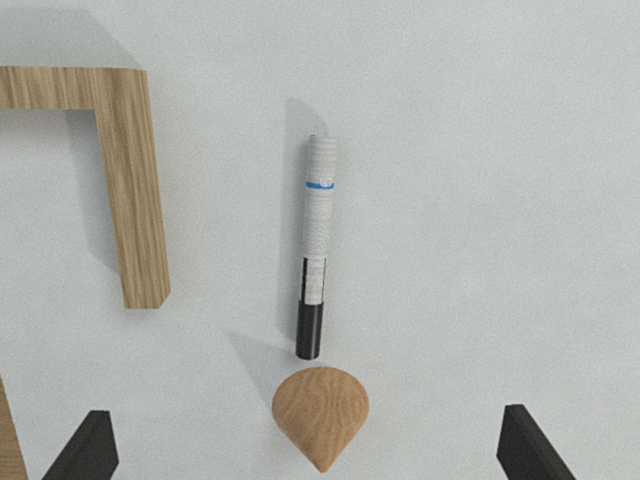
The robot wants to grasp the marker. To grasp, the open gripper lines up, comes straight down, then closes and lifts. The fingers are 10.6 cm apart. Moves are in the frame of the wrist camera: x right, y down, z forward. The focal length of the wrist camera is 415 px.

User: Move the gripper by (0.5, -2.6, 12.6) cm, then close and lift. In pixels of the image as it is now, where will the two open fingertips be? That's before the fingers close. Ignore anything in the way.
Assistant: (230, 287) and (414, 286)

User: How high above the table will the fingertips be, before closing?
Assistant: 2.7 cm

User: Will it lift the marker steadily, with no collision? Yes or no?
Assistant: No
